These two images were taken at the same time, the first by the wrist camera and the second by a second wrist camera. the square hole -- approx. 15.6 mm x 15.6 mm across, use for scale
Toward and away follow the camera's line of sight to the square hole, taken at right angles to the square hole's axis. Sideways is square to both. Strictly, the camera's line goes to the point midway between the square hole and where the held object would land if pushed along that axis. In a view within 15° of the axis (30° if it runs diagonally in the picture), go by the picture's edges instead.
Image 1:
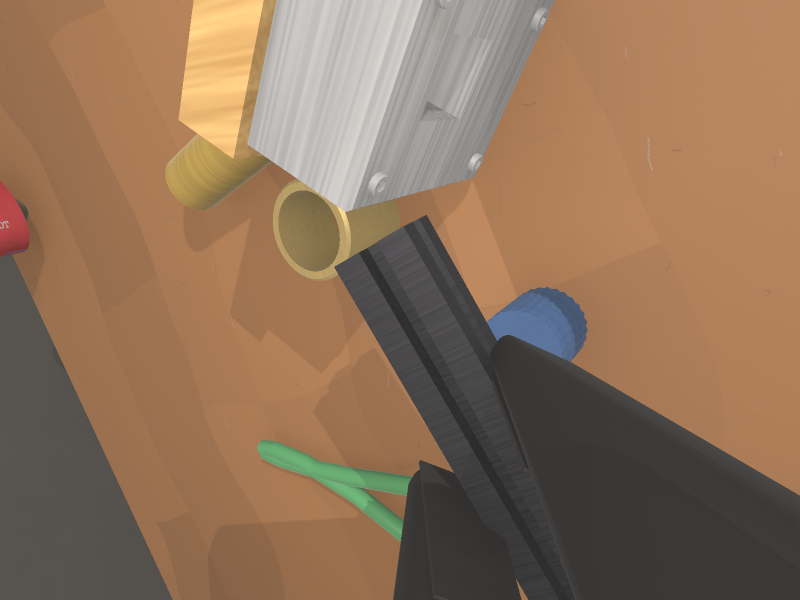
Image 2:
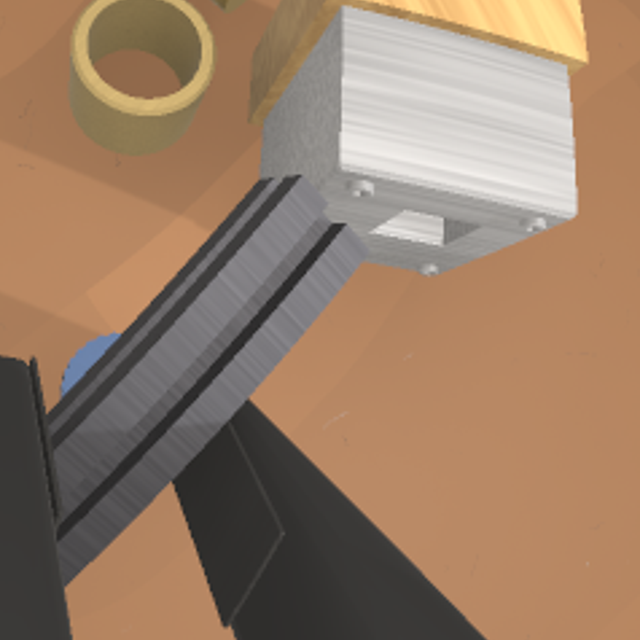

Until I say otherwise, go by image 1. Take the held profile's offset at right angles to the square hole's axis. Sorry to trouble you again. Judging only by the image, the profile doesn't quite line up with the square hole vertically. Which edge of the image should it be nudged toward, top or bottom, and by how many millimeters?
Top, 31.4 mm

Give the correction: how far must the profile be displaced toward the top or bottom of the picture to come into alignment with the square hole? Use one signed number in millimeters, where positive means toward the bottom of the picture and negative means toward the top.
-31.4 mm

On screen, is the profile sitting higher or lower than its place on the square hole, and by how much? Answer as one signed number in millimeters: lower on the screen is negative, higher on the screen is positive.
-31.4 mm

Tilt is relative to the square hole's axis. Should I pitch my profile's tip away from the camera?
Yes.

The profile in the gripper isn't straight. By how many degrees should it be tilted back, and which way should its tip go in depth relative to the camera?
18.3°, tip away from the camera

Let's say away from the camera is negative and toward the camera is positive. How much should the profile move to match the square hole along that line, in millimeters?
-6.9 mm

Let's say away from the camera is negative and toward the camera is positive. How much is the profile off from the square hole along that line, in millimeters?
+6.9 mm

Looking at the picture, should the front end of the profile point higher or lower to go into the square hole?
lower

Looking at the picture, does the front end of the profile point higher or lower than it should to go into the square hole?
higher
